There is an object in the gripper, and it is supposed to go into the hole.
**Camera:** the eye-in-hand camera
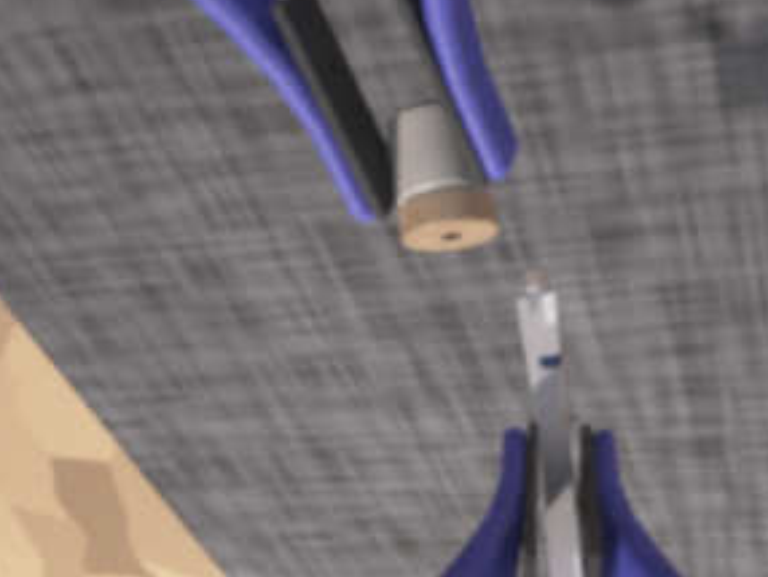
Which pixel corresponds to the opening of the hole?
(451, 236)

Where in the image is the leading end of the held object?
(533, 272)

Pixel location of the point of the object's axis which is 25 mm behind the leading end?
(549, 404)

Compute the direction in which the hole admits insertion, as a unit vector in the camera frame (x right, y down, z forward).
[-0.18, -0.97, 0.17]

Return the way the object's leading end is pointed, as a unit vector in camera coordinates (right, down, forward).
[-0.13, -0.98, 0.16]

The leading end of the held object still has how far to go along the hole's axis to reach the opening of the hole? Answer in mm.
8.2 mm

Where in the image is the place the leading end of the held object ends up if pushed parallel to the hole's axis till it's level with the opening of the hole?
(526, 230)

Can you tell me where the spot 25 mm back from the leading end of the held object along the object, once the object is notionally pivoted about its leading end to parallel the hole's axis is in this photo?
(556, 403)

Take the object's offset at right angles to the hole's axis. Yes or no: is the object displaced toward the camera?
No

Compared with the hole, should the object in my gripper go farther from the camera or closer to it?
It should go closer to the camera.

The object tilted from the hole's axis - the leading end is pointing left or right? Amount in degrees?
3° right
